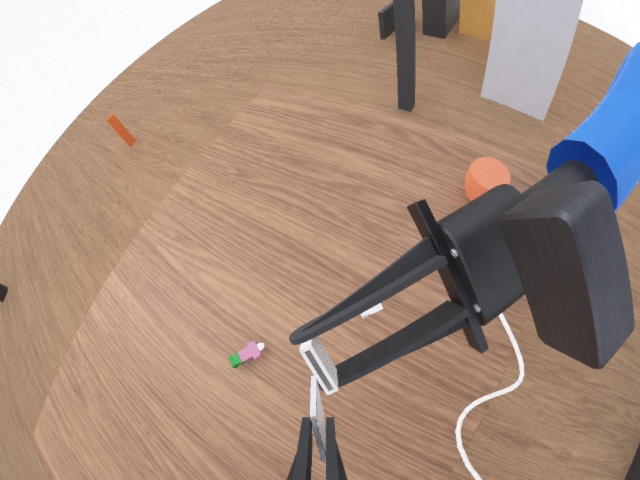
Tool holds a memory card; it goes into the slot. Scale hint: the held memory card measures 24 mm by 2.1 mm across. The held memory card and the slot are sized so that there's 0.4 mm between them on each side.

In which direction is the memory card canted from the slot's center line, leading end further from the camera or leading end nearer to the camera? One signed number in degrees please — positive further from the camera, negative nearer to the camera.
+1

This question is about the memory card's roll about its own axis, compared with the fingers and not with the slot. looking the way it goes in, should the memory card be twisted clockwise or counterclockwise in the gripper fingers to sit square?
clockwise

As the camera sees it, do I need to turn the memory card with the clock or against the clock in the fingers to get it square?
with

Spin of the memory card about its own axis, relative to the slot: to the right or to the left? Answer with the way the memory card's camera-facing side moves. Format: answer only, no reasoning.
Right

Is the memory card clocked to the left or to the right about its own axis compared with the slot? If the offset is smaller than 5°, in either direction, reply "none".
Right

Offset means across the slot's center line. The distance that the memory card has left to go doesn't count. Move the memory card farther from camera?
No

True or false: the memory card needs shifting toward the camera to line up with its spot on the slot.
True

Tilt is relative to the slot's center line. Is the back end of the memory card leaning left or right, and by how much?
Right, 2°

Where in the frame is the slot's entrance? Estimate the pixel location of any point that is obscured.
(319, 371)

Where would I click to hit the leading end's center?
(318, 397)

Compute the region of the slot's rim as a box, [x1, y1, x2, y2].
[304, 349, 333, 391]

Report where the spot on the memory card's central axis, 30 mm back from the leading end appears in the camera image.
(318, 437)

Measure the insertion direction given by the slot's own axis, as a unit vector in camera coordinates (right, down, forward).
[0.02, -0.03, 1.00]

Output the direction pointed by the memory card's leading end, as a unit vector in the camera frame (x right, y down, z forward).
[-0.01, -0.02, 1.00]

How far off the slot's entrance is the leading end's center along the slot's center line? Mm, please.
10.6 mm

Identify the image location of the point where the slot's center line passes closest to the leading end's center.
(319, 381)

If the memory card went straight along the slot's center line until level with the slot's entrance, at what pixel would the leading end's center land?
(318, 386)
